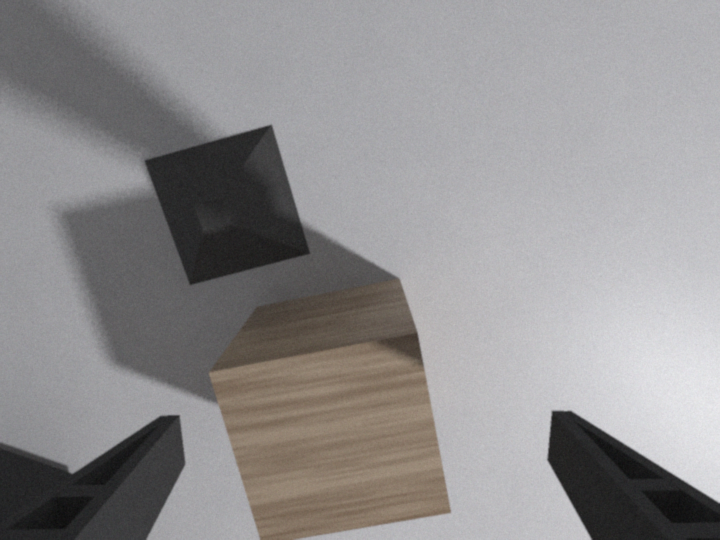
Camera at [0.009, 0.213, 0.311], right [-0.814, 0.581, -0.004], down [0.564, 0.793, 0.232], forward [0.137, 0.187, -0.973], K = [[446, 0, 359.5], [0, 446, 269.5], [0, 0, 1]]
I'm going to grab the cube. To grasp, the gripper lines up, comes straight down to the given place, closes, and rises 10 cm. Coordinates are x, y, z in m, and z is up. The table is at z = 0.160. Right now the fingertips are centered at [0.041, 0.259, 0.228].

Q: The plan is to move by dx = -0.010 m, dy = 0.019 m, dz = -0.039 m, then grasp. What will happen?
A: A finger hits the cube on the way in.

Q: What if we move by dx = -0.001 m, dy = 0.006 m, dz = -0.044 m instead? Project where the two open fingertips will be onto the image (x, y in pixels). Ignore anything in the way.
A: [253, 366] and [502, 363]

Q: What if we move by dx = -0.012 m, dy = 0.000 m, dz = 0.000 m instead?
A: [227, 410] and [600, 405]

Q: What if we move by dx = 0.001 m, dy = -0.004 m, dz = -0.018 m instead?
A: [199, 386] and [509, 382]

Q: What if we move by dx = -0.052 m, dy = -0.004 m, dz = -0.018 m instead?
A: [373, 265] and [708, 260]

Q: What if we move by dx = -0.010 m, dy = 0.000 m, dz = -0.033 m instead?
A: [255, 350] and [530, 347]

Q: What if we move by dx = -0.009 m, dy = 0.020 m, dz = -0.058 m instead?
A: [307, 367] and [532, 365]

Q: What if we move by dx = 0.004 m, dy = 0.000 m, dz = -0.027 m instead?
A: [211, 386] and [496, 383]

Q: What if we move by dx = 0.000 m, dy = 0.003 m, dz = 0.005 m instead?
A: [183, 466] and [567, 462]
